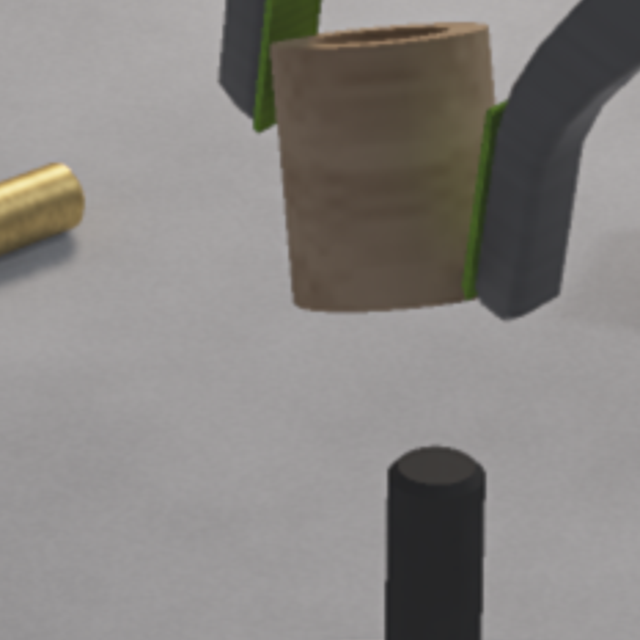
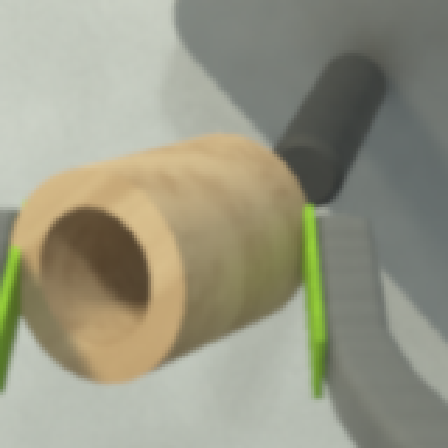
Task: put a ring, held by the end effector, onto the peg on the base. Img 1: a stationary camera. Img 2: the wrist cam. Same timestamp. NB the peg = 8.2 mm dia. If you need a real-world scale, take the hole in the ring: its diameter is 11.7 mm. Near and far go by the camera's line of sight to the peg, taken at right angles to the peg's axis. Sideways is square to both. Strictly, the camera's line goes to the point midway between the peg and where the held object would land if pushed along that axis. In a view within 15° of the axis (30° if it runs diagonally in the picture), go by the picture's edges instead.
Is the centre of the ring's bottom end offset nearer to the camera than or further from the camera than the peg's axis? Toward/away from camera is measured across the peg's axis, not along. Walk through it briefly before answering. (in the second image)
The second image: leading end at [230, 227], peg at [303, 175]
The first image: leading end at [402, 295], peg at [436, 465]
Let g be the gap along the axis, d the offset away from the second image's camera, and s the offset to the right in the second image
s ≈ -3.6 mm
In the second image it looks 7.7 mm out along the axis: 0.42 g + 0.91 d + 0.03 s = 7.7
In the first image it looks 13.7 mm out along the axis: 0.87 g - 0.16 d - 0.46 s = 13.7
Solving: g = 14.2 mm, d = 2.0 mm
Answer: Further
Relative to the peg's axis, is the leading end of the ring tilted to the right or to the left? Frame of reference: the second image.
Right
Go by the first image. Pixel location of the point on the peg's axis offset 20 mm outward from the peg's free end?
[441, 248]
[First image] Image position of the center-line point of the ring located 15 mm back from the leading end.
[386, 114]
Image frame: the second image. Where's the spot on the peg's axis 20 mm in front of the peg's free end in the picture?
[259, 256]
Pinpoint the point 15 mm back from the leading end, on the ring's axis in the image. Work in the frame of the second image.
[139, 260]
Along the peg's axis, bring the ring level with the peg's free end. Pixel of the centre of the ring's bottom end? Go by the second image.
[264, 173]
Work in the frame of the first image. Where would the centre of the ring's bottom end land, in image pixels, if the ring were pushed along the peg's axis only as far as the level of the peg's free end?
[399, 448]
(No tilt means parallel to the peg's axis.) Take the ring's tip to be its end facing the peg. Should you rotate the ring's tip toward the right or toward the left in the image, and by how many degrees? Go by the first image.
Toward the left, 6°
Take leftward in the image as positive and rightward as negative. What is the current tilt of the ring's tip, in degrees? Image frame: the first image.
-6°
